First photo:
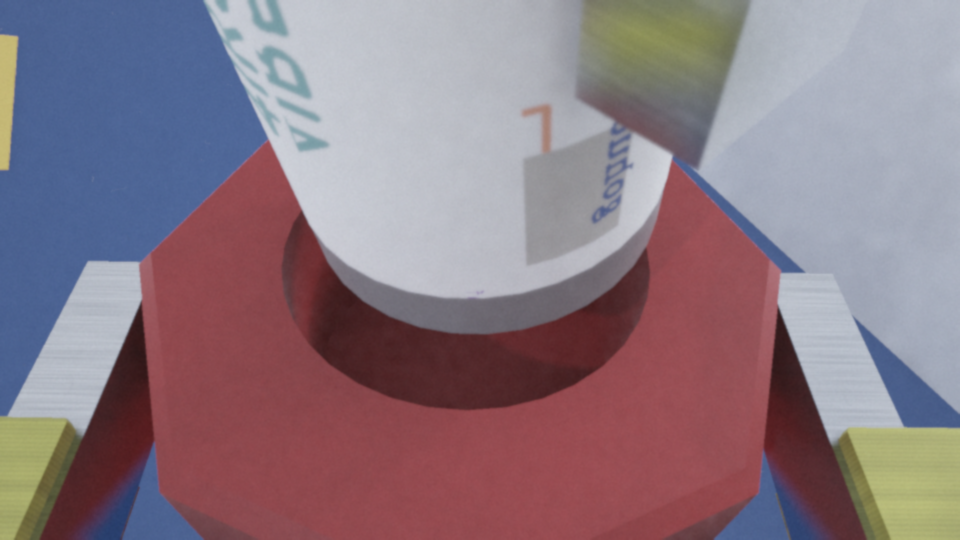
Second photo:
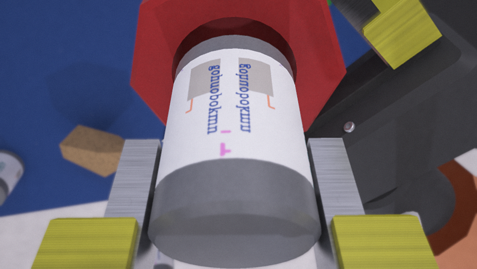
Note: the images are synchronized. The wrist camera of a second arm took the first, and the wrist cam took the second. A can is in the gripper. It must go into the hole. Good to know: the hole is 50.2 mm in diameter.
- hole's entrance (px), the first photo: (467, 246)
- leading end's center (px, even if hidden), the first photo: (484, 196)
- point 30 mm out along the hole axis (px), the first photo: (471, 45)
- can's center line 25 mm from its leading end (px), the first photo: (466, 24)
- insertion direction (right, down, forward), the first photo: [-0.03, 0.66, 0.75]
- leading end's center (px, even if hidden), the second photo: (234, 82)
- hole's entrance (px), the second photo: (234, 78)
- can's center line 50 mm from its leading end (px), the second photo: (234, 205)
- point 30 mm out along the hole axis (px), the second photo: (234, 128)
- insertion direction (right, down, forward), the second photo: [-0.01, -0.68, 0.73]
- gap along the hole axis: 7.6 mm
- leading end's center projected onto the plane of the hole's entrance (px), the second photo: (234, 71)
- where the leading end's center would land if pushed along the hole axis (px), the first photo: (483, 236)

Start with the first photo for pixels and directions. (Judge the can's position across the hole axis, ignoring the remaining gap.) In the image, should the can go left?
Yes

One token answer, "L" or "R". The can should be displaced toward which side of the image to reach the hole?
L

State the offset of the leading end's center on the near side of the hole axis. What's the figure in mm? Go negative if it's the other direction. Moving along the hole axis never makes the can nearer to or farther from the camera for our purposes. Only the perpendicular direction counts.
-2.2

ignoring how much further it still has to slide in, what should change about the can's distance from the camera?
make it closer

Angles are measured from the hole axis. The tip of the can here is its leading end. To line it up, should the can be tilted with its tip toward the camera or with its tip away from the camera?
Tilt it 6° with its tip toward the camera.

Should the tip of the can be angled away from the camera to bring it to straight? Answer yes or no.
no
